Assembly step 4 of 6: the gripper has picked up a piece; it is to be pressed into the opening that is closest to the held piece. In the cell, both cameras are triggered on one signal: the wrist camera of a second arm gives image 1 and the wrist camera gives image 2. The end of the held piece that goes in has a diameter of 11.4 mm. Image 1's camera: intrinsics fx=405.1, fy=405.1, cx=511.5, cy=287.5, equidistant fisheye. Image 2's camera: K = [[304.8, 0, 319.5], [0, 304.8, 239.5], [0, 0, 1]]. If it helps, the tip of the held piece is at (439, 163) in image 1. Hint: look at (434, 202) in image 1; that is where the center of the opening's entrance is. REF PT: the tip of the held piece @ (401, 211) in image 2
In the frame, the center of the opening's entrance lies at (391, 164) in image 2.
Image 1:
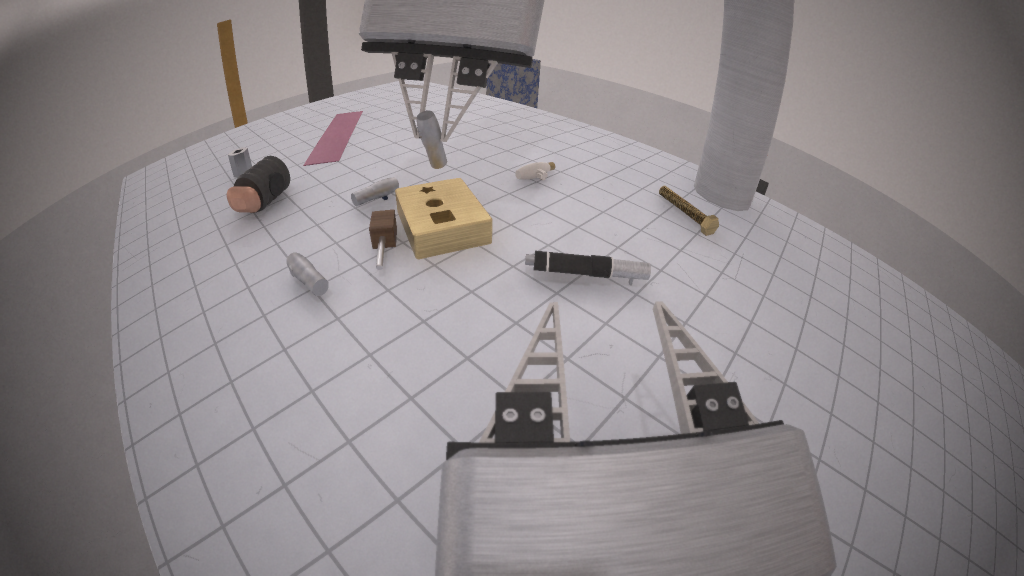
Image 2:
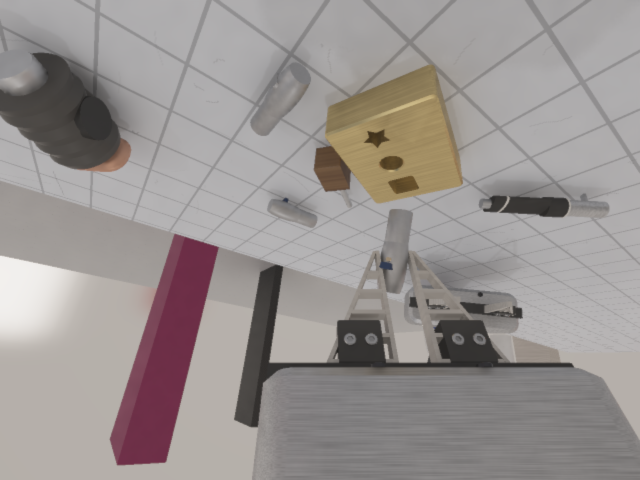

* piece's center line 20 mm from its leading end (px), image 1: (432, 140)
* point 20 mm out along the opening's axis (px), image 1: (432, 176)
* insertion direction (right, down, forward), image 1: [-0.05, 0.76, 0.65]
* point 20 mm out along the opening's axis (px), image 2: (391, 195)
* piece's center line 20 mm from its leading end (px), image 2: (394, 251)
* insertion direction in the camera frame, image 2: [0.09, -0.91, 0.41]
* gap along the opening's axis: 29 mm
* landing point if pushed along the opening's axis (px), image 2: (400, 163)
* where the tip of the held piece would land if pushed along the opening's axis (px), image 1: (440, 202)

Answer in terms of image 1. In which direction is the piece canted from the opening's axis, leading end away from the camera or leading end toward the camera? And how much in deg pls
17° away

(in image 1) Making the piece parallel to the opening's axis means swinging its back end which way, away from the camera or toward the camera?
away

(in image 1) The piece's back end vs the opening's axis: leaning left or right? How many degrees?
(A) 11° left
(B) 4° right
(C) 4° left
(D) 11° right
A

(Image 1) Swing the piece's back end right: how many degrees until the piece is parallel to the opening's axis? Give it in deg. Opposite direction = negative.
11

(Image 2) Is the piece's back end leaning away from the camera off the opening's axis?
yes

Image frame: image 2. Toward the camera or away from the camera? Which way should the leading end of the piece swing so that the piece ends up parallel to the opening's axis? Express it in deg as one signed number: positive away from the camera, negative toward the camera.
18
